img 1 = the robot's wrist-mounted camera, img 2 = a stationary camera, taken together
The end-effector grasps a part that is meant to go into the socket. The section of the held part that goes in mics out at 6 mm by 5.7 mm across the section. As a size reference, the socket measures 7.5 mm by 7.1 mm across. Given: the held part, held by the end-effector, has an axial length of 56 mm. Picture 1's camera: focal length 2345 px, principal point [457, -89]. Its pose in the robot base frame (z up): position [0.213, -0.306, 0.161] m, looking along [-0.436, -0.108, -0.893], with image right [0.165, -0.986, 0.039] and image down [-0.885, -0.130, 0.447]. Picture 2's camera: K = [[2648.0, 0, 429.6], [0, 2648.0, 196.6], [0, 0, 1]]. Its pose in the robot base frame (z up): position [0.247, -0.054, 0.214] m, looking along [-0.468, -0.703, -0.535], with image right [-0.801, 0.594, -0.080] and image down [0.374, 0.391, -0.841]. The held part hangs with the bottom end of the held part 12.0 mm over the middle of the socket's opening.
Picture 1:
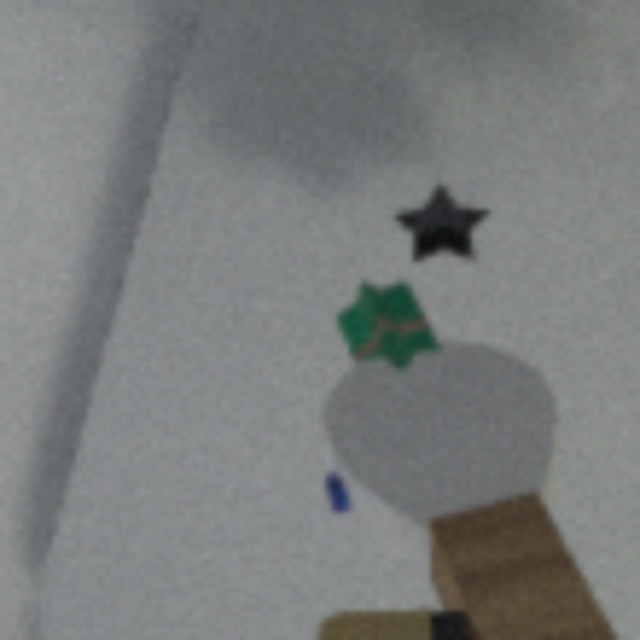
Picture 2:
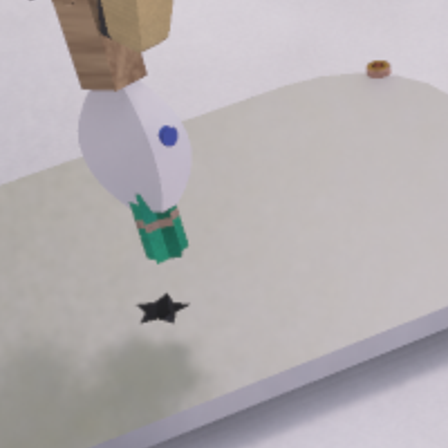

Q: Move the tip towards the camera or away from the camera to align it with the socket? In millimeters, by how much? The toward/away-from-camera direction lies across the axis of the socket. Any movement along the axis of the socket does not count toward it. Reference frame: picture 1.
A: 1.3 mm away
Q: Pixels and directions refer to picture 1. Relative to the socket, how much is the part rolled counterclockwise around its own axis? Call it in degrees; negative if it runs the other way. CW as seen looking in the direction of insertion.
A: 18.9
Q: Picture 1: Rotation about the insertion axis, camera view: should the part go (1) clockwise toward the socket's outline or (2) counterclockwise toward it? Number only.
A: 1
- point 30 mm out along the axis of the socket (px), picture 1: [456, 479]
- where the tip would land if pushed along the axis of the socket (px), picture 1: [373, 215]
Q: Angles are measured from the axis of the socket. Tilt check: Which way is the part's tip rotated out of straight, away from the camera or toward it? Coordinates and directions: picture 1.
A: The tip is rotated 2.4° toward the camera.
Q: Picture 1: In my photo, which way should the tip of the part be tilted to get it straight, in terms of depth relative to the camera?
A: Away from the camera
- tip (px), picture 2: [168, 255]
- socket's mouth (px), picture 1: [442, 226]
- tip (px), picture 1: [374, 306]
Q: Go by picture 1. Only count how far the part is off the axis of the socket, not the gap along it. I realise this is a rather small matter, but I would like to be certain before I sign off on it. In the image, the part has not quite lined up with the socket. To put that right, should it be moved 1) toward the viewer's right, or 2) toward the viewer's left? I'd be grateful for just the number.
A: 1
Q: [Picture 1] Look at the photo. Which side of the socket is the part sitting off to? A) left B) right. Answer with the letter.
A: A
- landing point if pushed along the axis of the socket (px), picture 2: [180, 327]
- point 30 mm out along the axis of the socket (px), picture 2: [131, 124]
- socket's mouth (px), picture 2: [161, 309]
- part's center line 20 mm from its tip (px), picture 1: [459, 485]
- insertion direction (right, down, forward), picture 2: [0.08, 0.84, 0.54]
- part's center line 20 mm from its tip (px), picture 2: [126, 118]
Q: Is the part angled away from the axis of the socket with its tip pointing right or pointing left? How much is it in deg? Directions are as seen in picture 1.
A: 16.0° left
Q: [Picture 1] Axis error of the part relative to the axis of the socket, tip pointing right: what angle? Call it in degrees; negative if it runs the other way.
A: -16.0
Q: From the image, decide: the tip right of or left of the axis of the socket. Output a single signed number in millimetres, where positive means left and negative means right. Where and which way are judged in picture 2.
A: -2.2
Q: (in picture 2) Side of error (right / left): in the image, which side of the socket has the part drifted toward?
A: Right
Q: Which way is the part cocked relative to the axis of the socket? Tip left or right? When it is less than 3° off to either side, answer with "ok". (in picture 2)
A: right
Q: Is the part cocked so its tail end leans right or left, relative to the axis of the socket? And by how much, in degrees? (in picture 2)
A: 7.8° left
